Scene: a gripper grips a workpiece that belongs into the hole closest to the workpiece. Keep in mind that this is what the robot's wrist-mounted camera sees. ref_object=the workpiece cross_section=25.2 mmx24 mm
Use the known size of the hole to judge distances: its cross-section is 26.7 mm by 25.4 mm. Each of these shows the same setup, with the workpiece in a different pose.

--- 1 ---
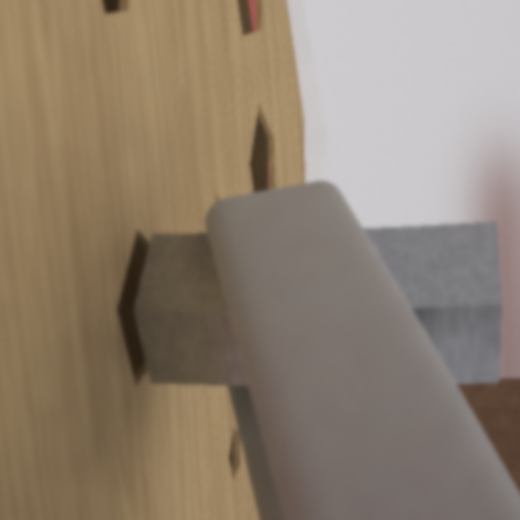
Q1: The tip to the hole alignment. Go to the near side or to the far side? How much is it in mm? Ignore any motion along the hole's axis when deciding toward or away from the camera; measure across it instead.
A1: 0 mm
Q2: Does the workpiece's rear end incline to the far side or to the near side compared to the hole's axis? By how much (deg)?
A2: 0.0 degrees
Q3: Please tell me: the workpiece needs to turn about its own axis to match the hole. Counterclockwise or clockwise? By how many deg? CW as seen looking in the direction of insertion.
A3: 0.0 degrees
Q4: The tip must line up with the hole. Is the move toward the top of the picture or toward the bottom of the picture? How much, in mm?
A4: 0 mm
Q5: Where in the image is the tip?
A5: (158, 308)
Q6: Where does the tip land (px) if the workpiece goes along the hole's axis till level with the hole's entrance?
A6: (143, 307)

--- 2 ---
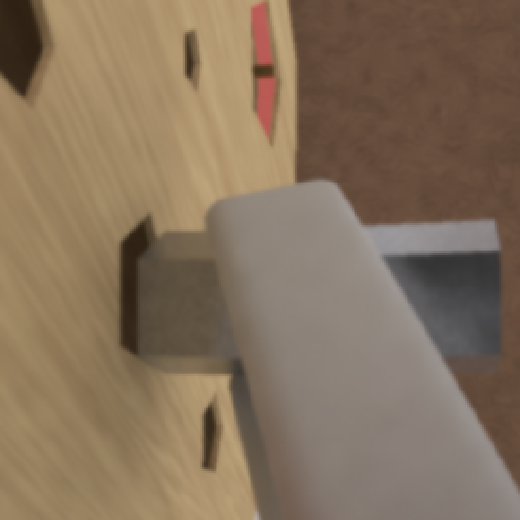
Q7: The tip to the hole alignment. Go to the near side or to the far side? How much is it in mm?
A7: Near side, 3 mm
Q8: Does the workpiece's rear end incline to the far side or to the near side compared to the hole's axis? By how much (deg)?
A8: 0.0 degrees
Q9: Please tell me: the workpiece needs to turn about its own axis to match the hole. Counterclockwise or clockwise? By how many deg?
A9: Counterclockwise, 0.5 degrees
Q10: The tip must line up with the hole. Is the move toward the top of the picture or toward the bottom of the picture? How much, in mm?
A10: Up, 2 mm
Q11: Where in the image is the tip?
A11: (158, 303)
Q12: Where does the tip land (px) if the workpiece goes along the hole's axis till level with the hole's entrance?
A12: (148, 303)

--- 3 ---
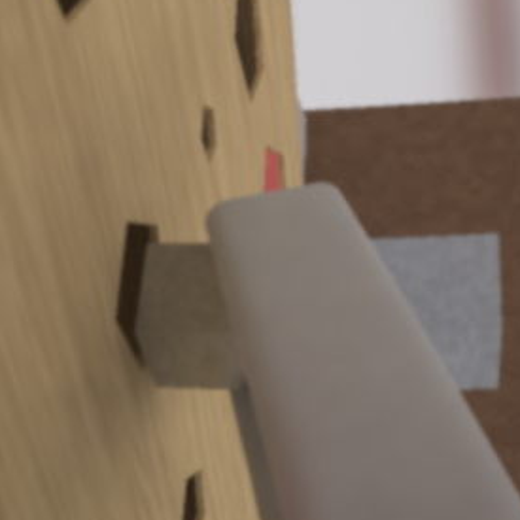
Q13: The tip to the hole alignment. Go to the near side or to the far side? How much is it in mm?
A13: Near side, 2 mm
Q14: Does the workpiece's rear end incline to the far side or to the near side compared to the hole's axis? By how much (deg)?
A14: 0.0 degrees
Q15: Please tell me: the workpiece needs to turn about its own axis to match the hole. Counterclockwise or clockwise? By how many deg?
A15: Counterclockwise, 5.6 degrees
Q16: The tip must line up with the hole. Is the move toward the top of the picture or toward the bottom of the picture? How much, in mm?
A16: Up, 3 mm
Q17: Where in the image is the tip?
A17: (159, 310)
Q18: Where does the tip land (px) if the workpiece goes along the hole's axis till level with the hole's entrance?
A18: (146, 310)

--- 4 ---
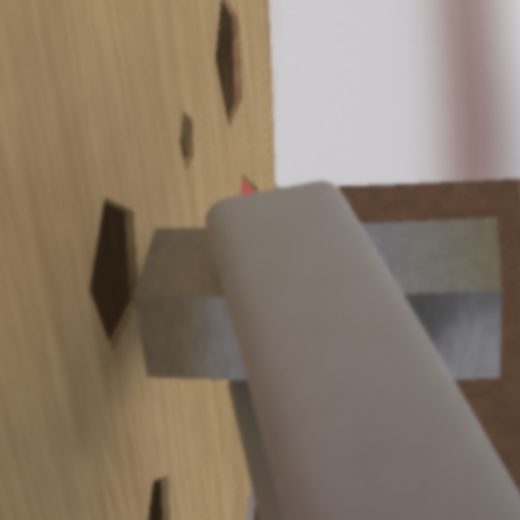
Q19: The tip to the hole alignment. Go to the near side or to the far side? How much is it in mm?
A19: Near side, 4 mm
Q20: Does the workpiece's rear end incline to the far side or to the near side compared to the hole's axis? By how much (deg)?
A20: Near side, 1.8 degrees
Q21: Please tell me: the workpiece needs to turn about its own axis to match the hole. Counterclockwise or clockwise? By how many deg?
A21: Counterclockwise, 21.0 degrees
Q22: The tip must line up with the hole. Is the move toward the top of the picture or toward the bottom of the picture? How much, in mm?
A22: Up, 6 mm
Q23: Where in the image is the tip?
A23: (158, 304)
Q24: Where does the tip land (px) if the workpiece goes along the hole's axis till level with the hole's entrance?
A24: (122, 303)

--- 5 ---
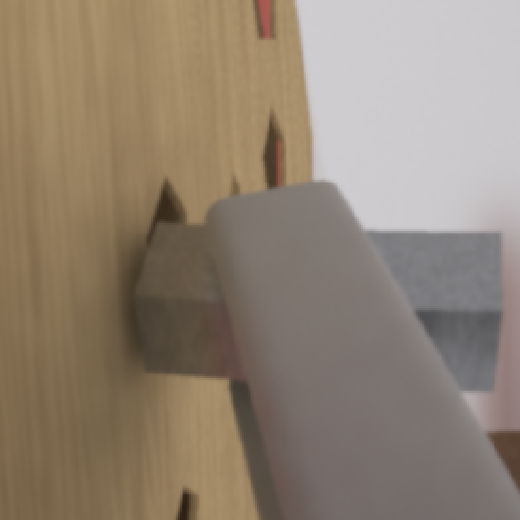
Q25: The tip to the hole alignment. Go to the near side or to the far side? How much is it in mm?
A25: Far side, 15 mm
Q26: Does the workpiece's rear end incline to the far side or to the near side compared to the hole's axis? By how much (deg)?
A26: Far side, 0.9 degrees
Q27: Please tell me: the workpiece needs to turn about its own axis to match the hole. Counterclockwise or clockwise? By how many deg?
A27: Clockwise, 1.1 degrees
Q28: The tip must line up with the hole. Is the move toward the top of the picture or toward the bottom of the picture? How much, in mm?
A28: Up, 9 mm
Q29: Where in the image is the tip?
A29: (157, 297)
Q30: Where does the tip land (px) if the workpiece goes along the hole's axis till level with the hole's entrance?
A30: (144, 297)

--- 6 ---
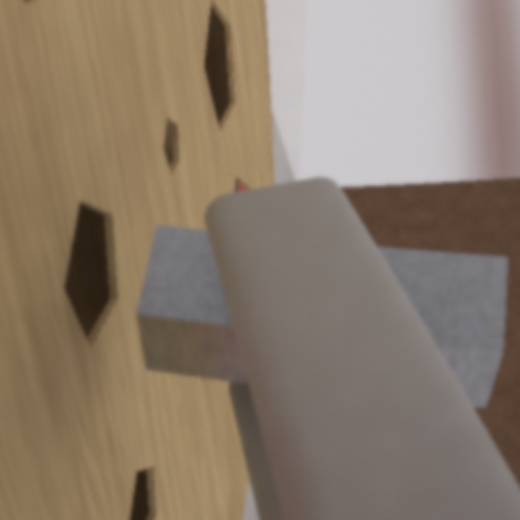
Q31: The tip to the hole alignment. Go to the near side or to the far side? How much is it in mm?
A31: Far side, 5 mm
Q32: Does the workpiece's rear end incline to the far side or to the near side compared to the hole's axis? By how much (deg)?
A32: Far side, 4.6 degrees
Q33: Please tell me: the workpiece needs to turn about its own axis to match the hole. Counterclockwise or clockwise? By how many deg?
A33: 0.0 degrees
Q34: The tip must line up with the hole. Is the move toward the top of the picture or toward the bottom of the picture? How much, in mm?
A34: Up, 4 mm
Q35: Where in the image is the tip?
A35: (157, 292)
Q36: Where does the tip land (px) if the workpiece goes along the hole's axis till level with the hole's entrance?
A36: (83, 291)

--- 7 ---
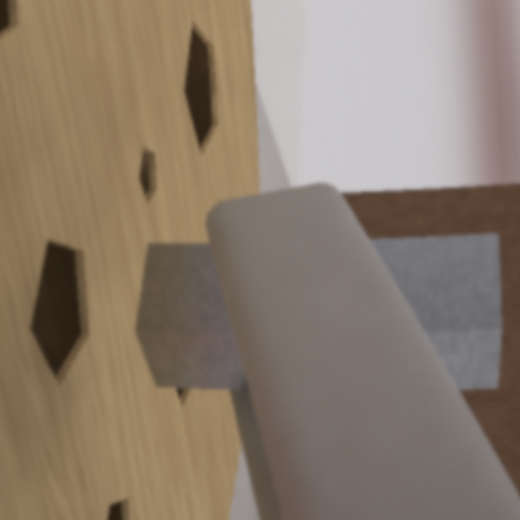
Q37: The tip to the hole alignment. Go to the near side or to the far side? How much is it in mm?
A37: 0 mm
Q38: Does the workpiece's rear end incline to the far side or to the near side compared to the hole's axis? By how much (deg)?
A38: 0.0 degrees
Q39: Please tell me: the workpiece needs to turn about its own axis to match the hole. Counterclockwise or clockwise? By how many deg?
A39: 0.0 degrees
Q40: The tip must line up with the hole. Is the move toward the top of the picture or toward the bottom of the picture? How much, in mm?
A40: 0 mm
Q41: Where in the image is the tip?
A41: (159, 310)
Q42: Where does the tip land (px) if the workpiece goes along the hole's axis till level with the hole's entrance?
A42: (63, 307)

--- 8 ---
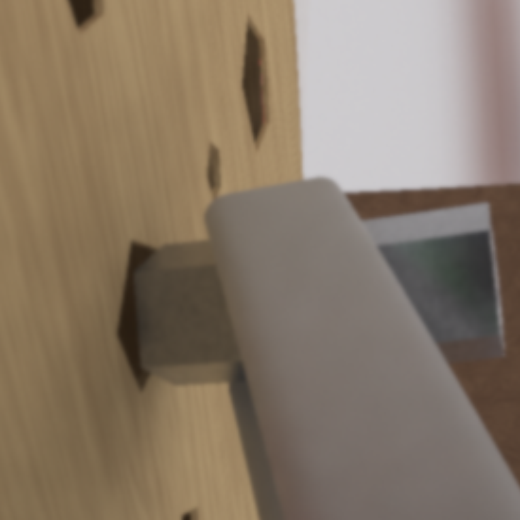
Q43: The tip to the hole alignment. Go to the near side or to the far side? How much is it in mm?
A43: Near side, 4 mm
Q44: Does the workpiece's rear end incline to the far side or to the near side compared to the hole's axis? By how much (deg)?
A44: Near side, 4.0 degrees
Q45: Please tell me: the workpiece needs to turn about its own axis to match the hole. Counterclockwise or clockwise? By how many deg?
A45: Clockwise, 23.5 degrees
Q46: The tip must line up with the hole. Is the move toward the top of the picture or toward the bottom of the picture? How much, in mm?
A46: Up, 1 mm
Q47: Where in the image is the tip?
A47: (161, 316)
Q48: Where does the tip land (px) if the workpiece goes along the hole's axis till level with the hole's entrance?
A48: (150, 316)
